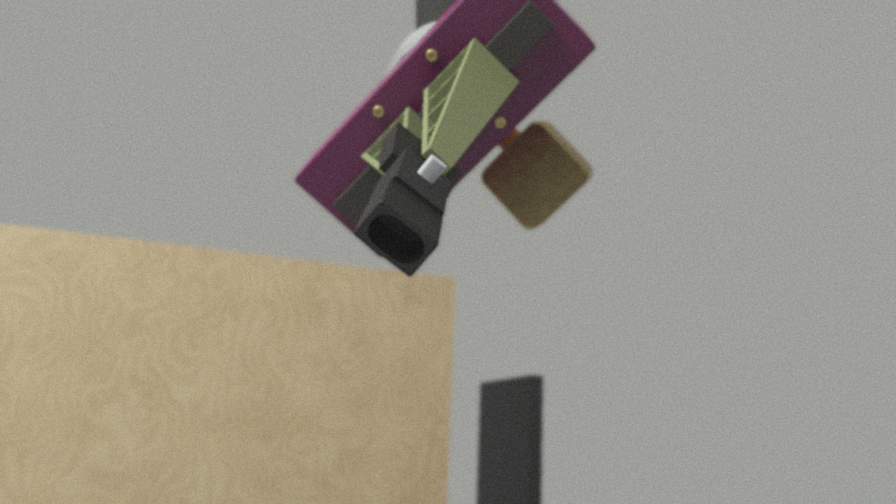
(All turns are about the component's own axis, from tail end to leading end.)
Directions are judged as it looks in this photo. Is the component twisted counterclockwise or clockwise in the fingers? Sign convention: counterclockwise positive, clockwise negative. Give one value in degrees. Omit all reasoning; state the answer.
4.9

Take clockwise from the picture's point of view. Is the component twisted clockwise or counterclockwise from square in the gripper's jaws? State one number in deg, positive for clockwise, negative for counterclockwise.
-4.9

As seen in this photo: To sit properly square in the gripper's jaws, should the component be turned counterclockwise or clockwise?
clockwise
